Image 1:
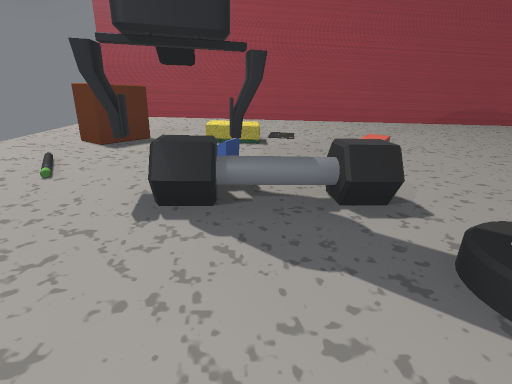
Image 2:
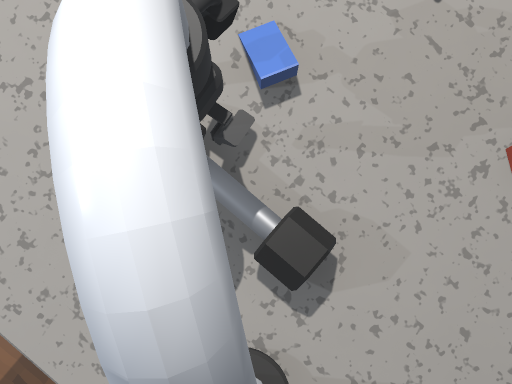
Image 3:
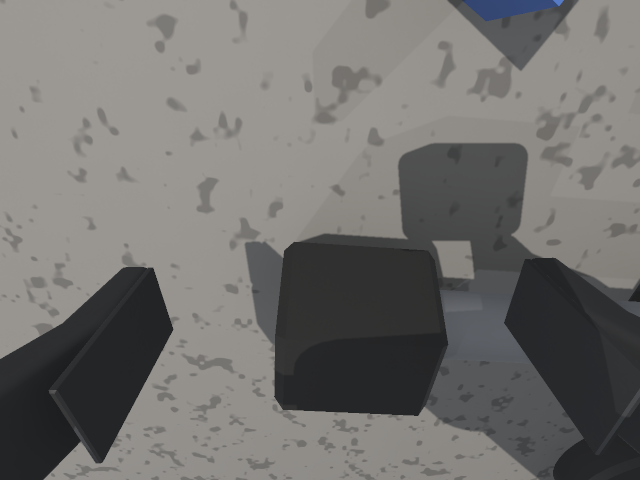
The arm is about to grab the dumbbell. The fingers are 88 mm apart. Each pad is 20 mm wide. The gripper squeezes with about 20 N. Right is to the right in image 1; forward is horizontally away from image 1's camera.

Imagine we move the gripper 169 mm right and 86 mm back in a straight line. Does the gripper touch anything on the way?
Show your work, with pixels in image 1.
Path of the gripper's tip: (180, 136) to (427, 167)
Height above the table: 49 mm to 49 mm
After 33 mm, a finger hits the dumbbell at (153, 142).
Answer: Yes
